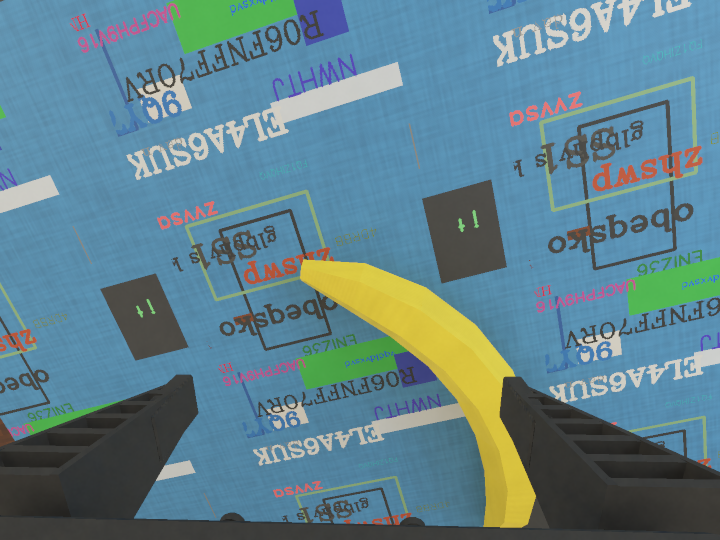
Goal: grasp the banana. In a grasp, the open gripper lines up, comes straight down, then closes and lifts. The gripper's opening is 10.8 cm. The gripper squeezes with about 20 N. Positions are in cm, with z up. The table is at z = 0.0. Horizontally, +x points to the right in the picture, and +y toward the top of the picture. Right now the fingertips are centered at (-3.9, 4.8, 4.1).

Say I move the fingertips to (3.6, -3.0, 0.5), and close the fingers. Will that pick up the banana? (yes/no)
yes

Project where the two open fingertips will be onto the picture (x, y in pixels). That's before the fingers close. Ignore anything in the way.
(392, 485) and (607, 489)

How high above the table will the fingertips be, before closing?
0.5 cm
